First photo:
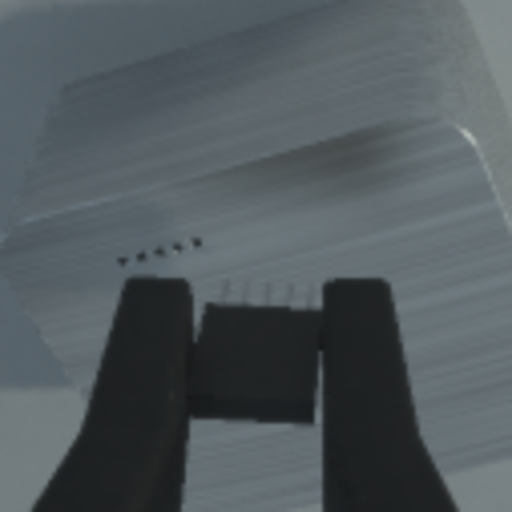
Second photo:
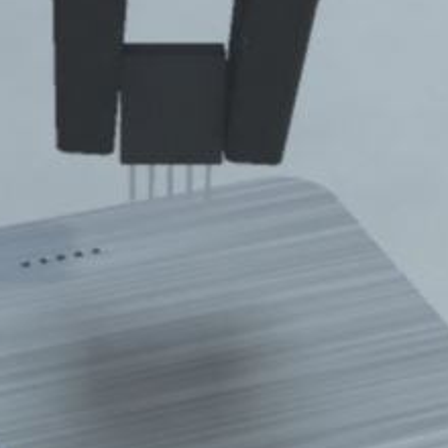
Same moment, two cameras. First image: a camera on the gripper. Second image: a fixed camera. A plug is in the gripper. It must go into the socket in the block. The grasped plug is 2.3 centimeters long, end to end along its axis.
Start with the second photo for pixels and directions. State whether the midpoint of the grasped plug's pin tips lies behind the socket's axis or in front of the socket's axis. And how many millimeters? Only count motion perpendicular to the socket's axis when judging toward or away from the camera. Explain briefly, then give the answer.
The second photo: tip at (169, 199), socket at (61, 256)
The first photo: tip at (269, 284), socket at (159, 253)
Let g be the gap along the axis, d the offset away from the second photo's camera, and s the offset to the right in the second photo
s ≈ 14.4 mm
In the second photo it looks 8.2 mm out along the axis: 0.83 g + 0.56 d - 0.01 s = 8.2
In the first photo it looks 1.0 mm out along the axis: 0.65 g - 0.75 d - 0.14 s = 1.0
Solving: g = 8.1 mm, d = 3.0 mm
=> behind, 3.0 mm

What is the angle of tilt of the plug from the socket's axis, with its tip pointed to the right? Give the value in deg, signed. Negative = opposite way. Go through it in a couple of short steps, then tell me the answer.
Tip at (169, 199)
20 mm back along its center line: (172, 66)
If it were straight, that would be at (176, 70)
The difference has a component of 4.0 px to the left
At about 7.64 px/mm, that's 4.0 / 7.64 = 0.5 mm
Its rear end leans asin(0.5 / 20) = 1° that way, so its tip points to the right
=> 1

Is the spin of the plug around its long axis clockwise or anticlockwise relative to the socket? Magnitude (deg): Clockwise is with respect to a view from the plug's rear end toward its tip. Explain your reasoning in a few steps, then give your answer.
Across its tip, its midline runs from (129, 199) to (210, 199)
Matched to the socket, that would run from (132, 206) to (206, 191)
So it's rolled about 21° clockwise
=> clockwise, 21°

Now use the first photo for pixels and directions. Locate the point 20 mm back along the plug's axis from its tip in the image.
(251, 394)

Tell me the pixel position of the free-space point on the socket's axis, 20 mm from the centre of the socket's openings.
(136, 361)

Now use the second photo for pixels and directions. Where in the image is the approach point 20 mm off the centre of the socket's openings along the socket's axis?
(64, 130)

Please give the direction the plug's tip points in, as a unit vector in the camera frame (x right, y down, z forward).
[0.00, 0.87, 0.49]

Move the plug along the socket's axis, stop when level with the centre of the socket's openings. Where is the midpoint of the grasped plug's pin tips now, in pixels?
(167, 248)

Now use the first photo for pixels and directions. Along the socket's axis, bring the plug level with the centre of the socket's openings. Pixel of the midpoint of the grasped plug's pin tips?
(274, 242)
